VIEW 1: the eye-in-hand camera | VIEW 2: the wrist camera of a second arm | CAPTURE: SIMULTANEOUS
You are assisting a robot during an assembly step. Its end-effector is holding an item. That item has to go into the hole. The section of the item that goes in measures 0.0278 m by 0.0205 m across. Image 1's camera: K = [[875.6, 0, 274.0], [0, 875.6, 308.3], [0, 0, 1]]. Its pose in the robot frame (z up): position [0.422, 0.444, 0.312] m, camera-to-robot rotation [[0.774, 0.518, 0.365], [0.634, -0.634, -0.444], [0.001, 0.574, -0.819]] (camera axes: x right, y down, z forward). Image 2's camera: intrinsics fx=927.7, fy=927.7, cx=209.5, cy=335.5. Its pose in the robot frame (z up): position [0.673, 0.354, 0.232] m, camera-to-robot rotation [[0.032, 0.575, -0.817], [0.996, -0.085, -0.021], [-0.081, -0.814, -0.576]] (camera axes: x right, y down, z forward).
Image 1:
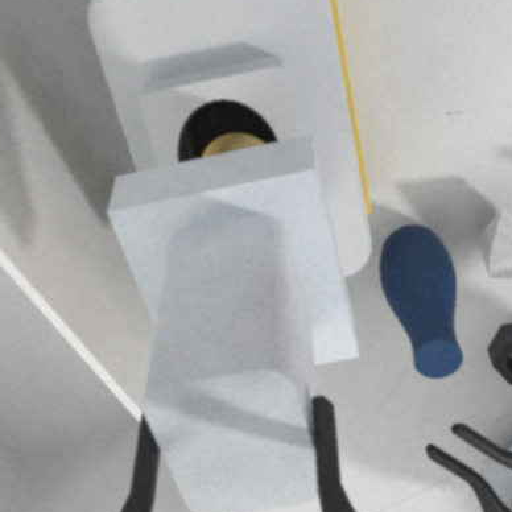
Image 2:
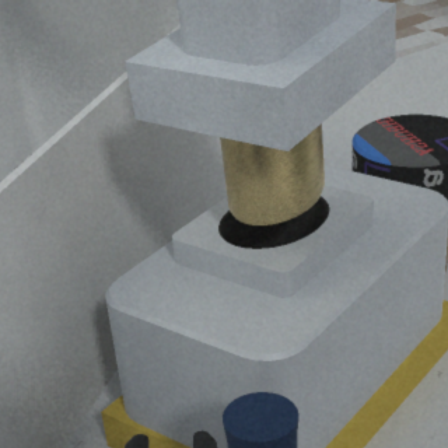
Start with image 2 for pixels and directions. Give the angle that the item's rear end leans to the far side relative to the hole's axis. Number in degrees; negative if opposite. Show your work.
Tip at [277, 196]
30 mm back along its center line: [266, 76]
If it were straight, that would be at [271, 73]
The difference has a component of 2.6 px to the near side
At about 1.61 px/mm, that's 2.6 / 1.61 = 1.6 mm
Its rear end leans asin(1.6 / 30) = 3° that way, so its tip points to the far side
Answer: -3
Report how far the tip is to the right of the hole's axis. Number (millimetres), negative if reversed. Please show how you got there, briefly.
Tip at [277, 196], hole at [274, 217]
Gap along the axis ≈ 7.4 mm
Pushed straight in, it lands at [278, 224]
Its miss has a component of 3.9 px right
Scale that way ≈ 4.12 px/mm
Offset = 3.9 / 4.12 = 0.9 mm
Answer: +0.9
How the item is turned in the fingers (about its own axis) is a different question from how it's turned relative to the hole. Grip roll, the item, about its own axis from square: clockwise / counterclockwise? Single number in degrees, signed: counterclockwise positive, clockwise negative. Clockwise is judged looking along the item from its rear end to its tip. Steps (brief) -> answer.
Across its tip, its midline runs from [243, 188] to [312, 205]
Square in the fingers, that would run from [247, 185] to [308, 208]
So it's rolled about 10° counterclockwise
Answer: +10
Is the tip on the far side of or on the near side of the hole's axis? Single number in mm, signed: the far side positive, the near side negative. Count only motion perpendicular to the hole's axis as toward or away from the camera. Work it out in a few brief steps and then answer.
Image 2: tip at [277, 196], hole at [274, 217]
Image 1: tip at [244, 184], hole at [231, 163]
Let g be the gap along the axis, d the offset away from image 2's camera, and s the offset to the right in image 2
s ≈ 0.9 mm
In image 2 it looks 4.8 mm out along the axis: 0.88 g + 0.47 d = 4.8
In image 1 it looks 3.4 mm across the axis (right is positive): -0.8 d + 0.6 s = 3.4
Solving: g = 7.4 mm, d = -3.6 mm
Answer: -3.6
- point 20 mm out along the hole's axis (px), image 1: [227, 203]
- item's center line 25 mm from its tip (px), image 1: [242, 246]
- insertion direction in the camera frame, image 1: [0.00, -0.57, 0.82]
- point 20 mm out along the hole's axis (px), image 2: [270, 141]
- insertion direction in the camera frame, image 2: [0.08, 0.81, 0.58]
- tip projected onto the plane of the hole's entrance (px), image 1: [245, 169]
